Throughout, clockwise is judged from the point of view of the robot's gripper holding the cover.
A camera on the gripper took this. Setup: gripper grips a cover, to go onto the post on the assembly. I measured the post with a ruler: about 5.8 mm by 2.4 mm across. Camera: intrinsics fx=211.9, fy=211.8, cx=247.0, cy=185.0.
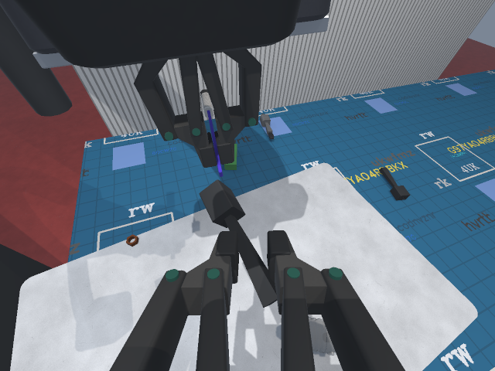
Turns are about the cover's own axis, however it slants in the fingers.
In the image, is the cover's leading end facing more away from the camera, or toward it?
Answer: away

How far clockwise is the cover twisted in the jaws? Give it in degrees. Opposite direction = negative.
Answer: -24

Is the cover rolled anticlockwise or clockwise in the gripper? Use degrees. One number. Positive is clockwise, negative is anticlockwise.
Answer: -24
